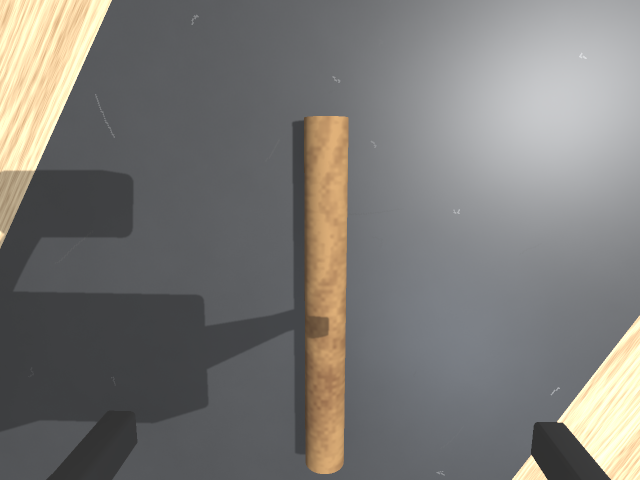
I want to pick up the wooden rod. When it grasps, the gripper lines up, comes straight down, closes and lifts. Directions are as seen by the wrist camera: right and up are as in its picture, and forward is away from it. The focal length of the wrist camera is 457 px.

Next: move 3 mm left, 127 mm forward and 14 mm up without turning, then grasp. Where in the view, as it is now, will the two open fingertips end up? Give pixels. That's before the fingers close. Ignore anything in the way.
(227, 302) and (412, 306)

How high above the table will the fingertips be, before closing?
10 mm

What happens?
It's held firmly, and lifts cleanly.

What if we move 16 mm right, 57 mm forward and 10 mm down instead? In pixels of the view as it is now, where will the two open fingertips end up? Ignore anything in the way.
(241, 391) and (503, 397)
